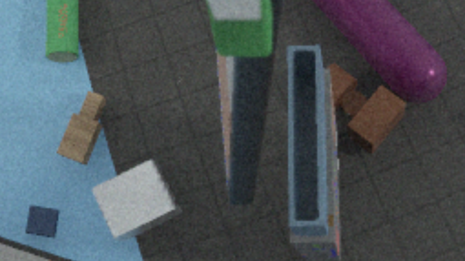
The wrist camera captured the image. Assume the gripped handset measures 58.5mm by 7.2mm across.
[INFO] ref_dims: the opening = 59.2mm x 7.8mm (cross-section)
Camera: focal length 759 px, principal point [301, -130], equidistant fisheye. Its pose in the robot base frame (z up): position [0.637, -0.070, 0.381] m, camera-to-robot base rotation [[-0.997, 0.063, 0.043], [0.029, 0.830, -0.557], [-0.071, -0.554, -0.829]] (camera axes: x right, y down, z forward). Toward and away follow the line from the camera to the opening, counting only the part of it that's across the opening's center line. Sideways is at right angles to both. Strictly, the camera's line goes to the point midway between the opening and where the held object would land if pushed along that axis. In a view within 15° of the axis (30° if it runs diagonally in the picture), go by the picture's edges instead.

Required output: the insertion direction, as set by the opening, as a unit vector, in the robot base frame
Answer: [0.00, 0.00, -1.00]
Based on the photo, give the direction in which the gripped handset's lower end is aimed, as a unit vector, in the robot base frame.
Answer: [0.17, 0.14, -0.98]
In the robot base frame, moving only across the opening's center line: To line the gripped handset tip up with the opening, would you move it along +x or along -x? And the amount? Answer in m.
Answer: -x, 0.0199 m
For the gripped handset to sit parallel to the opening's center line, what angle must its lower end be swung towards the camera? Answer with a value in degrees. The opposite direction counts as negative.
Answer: -4.1
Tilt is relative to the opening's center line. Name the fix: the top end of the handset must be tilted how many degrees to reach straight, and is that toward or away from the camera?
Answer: 4.1 degrees toward the camera
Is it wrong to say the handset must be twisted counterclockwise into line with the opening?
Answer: Yes
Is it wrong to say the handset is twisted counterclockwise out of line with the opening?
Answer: No
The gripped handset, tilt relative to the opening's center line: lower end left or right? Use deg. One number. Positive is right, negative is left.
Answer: -12.1
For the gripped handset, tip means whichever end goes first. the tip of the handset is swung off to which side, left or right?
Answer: left
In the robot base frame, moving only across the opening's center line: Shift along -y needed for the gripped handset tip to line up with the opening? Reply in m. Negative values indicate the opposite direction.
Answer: 0.0000
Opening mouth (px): [305, 133]
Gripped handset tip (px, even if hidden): [232, 113]
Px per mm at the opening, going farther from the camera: 2.9
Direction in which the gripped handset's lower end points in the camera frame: [-0.10, 0.67, 0.74]
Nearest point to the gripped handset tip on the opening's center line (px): [299, 111]
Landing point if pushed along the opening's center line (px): [245, 135]
